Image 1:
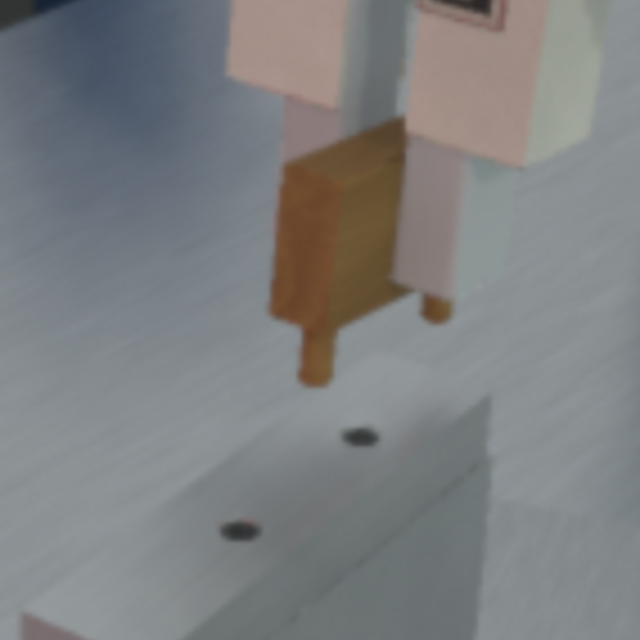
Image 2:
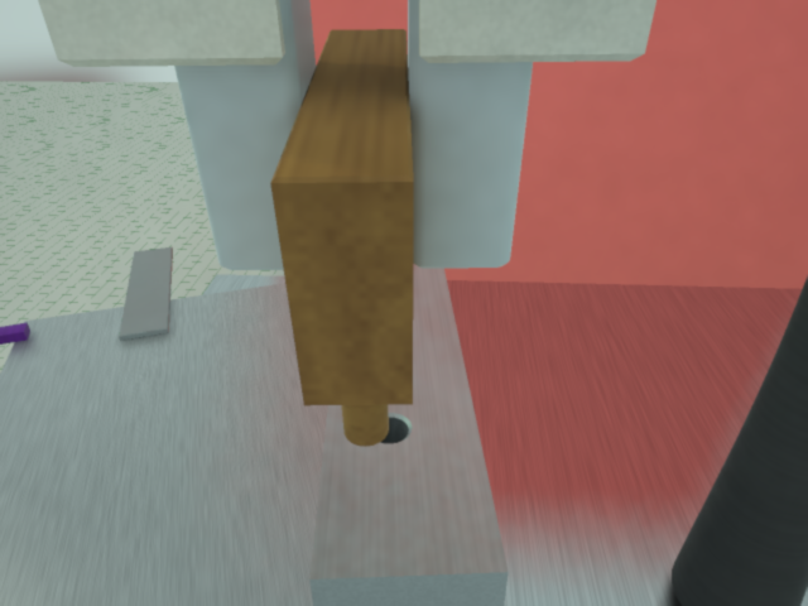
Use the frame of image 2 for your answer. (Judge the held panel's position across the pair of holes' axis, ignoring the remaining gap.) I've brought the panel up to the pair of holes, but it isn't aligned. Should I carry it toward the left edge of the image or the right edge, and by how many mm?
The right edge, 2.9 mm
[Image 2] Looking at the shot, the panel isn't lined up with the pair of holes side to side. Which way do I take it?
Right
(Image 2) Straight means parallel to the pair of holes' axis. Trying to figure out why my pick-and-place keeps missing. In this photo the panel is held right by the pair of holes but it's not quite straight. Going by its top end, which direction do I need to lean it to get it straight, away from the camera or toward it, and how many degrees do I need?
Away from the camera, 6°
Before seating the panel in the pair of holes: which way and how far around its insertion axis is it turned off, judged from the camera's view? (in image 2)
clockwise 2°
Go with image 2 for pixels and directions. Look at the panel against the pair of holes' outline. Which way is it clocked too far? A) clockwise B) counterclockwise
A
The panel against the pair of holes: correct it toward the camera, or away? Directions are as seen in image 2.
away
